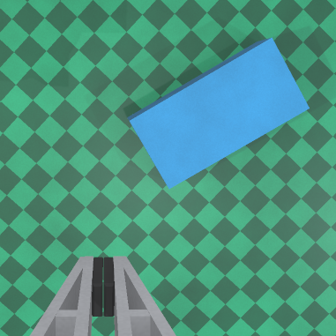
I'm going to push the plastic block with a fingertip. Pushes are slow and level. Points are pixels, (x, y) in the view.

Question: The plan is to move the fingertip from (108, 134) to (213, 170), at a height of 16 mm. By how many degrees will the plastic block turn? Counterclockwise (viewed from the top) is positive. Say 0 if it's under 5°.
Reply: 32
